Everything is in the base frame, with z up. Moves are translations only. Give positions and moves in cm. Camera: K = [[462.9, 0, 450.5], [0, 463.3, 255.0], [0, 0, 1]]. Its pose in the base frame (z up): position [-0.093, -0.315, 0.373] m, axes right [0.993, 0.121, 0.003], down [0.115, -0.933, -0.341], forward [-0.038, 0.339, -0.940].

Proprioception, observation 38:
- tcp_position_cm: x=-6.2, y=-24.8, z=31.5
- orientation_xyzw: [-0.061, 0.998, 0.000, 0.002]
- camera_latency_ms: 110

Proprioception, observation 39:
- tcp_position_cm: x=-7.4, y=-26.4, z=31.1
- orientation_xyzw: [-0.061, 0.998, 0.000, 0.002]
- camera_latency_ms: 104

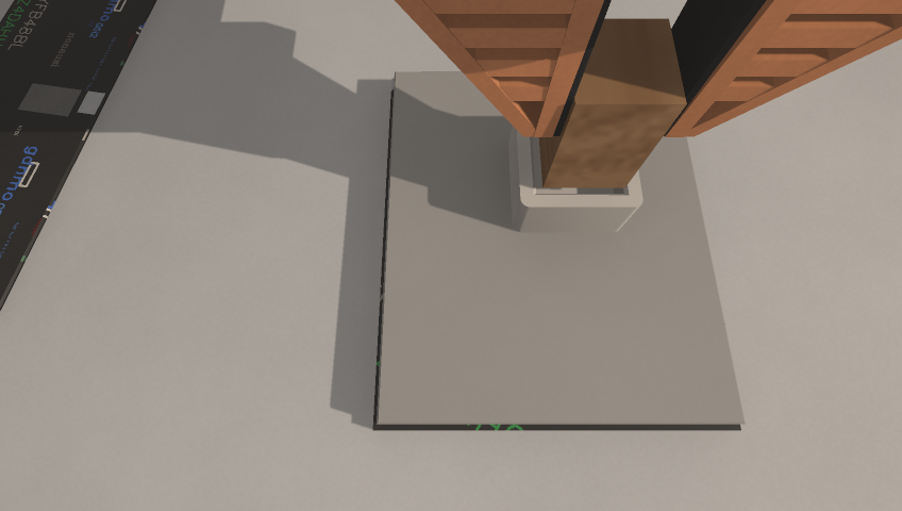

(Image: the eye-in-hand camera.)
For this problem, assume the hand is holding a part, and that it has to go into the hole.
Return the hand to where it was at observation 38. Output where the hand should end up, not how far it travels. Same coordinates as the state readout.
x=-6.2, y=-24.8, z=31.5
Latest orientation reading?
[-0.061, 0.998, 0.000, 0.002]
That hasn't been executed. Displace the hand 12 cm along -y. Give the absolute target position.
x=-7.4, y=-38.4, z=31.1
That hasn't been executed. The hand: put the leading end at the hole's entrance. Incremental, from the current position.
x=0.0, y=0.1, z=-0.1
